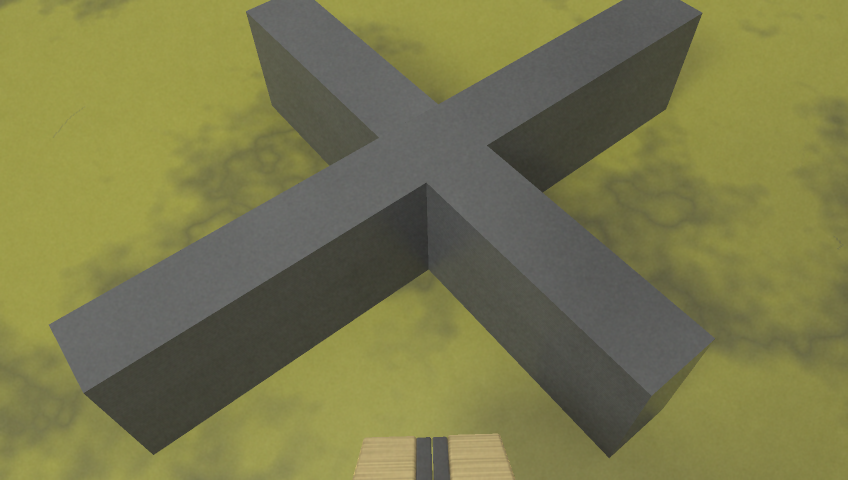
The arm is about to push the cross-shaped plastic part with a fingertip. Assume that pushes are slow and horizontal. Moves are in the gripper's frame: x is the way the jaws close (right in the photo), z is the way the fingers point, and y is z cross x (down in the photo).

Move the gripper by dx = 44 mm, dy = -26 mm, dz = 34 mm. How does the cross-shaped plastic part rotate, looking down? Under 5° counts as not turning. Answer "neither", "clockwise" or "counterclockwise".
counterclockwise

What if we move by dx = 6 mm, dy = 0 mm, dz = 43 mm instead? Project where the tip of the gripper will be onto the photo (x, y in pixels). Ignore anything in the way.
(455, 347)
